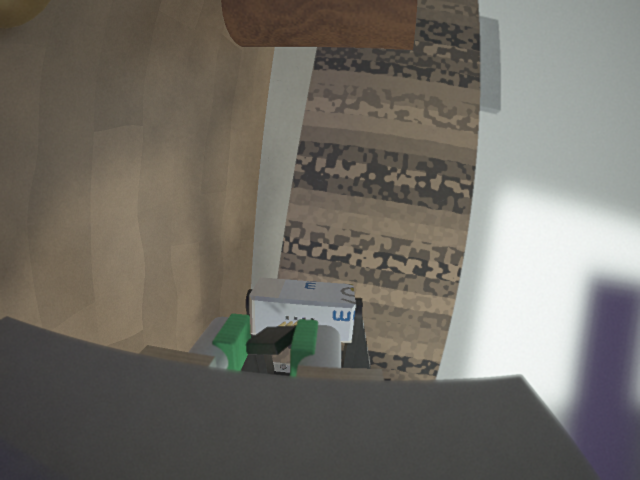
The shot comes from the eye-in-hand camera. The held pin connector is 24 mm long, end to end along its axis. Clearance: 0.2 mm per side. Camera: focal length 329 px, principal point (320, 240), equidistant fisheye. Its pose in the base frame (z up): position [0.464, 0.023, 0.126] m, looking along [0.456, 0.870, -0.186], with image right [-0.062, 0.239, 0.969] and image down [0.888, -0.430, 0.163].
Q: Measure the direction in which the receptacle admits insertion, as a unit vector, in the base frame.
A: [0.21, 0.96, -0.17]

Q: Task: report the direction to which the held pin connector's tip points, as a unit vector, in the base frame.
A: [0.17, 0.95, 0.26]

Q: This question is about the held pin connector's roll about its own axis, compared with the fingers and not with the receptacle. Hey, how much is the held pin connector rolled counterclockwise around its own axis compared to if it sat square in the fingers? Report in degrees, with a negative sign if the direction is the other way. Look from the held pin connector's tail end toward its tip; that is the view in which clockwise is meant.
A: 21.1

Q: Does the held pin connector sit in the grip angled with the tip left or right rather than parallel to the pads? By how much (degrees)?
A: right, 25.3°

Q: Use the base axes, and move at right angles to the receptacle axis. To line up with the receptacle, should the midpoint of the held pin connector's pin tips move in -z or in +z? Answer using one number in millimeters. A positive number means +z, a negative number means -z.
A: 1.2

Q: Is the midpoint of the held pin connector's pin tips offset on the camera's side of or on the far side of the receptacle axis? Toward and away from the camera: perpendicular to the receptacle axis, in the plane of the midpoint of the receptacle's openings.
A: camera's side

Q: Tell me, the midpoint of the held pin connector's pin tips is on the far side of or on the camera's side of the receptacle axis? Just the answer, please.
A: camera's side

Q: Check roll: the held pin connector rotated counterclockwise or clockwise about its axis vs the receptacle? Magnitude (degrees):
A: counterclockwise, 22.0°

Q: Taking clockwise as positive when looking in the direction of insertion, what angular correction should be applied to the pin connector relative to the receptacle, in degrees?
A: 22.0°
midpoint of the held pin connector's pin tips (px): (295, 321)
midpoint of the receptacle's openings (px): (299, 318)
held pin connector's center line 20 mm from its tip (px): (265, 344)
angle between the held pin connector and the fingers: 25.4°
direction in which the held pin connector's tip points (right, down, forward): [0.47, -0.22, 0.85]
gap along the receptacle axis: 5.1 mm
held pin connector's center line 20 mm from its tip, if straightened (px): (288, 349)
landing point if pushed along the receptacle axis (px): (296, 316)
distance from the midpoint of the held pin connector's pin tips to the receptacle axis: 1.7 mm
